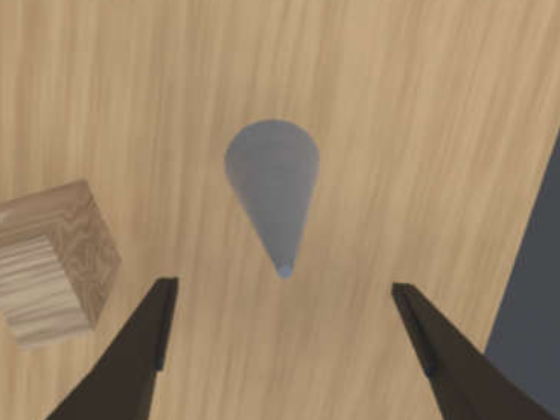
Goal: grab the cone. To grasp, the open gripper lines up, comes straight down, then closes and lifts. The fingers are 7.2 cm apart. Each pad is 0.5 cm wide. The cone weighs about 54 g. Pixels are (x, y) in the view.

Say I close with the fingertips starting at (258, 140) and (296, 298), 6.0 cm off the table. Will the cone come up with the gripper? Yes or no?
Yes
